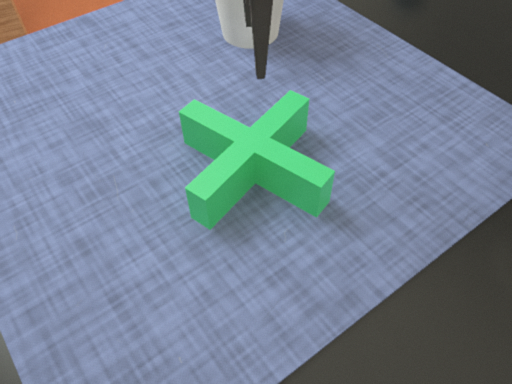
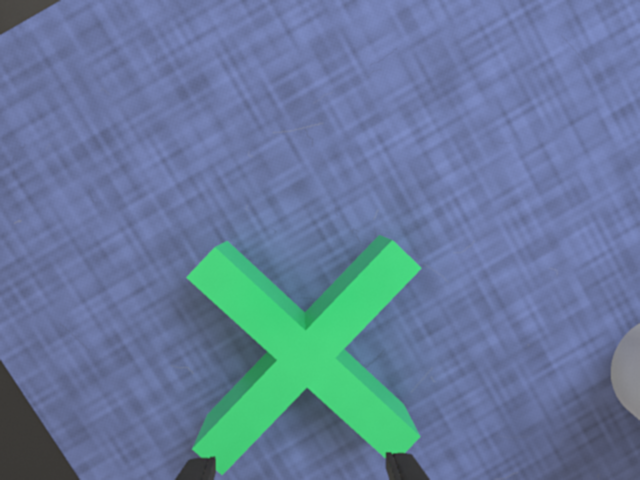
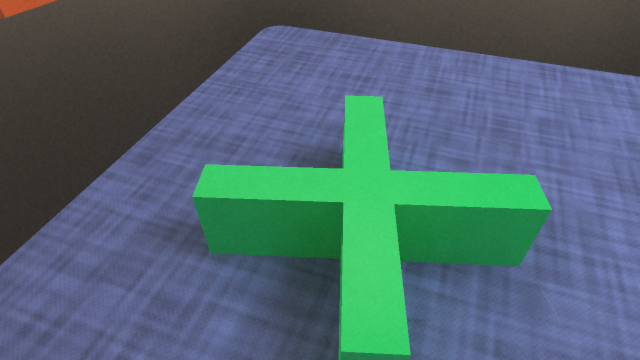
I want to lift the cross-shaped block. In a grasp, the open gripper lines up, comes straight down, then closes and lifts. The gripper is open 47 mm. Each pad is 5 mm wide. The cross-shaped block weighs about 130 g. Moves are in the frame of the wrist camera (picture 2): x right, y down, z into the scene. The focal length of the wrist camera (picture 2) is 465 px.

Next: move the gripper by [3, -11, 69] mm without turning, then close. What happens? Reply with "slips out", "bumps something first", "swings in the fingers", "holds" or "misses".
misses

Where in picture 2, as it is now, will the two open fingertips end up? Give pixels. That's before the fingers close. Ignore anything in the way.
[259, 360] and [369, 358]

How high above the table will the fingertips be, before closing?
43 mm

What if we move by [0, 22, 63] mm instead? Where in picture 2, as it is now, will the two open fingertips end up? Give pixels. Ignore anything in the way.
[250, 442] and [364, 440]
